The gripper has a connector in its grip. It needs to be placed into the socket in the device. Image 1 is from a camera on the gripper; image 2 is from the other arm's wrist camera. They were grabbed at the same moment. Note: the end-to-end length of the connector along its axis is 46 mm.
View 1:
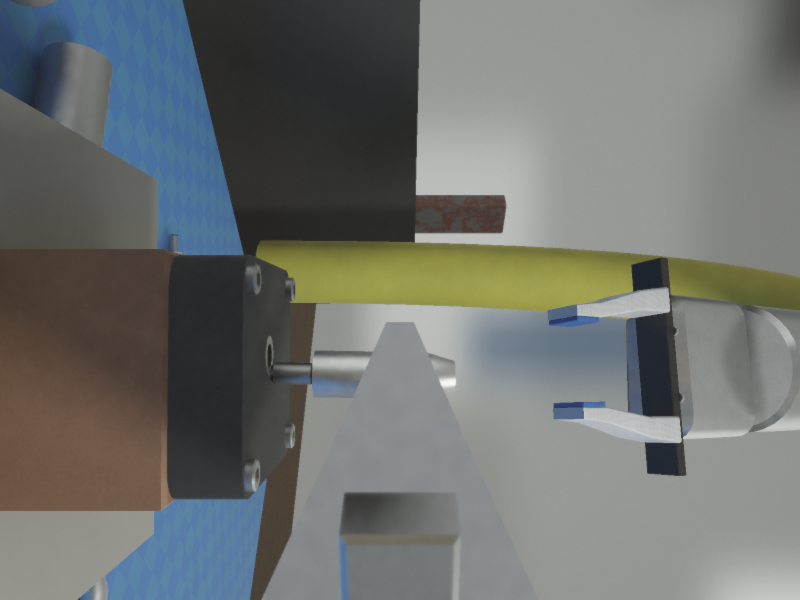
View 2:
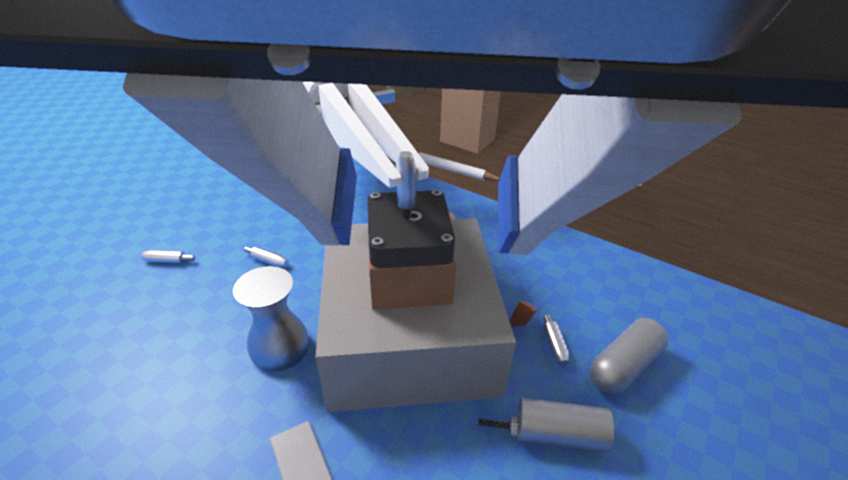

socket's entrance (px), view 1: (269, 355)
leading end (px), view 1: (271, 373)
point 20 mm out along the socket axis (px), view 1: (348, 355)
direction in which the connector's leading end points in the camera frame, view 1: [-1.00, -0.02, -0.01]
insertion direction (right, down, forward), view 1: [-1.00, 0.00, 0.00]
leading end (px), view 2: (407, 217)
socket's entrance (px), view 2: (413, 215)
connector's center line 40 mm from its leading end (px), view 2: (406, 163)
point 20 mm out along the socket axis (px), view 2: (414, 190)
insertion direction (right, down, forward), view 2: [-0.02, 0.78, 0.63]
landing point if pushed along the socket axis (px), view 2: (407, 217)
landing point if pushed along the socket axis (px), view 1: (270, 373)
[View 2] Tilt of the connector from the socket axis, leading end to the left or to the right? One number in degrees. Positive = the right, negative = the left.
1
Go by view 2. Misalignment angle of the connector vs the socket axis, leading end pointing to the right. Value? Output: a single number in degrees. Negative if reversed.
1
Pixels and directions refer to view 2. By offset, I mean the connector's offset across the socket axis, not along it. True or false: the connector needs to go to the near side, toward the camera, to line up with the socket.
False
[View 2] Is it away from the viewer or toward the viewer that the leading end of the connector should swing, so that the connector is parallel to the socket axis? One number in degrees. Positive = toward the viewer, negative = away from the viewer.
0
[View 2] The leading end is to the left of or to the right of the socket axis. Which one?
left
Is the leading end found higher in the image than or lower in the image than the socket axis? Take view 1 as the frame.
lower
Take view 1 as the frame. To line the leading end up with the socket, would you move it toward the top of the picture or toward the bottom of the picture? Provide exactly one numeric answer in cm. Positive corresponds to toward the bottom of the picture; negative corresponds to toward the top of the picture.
-0.43
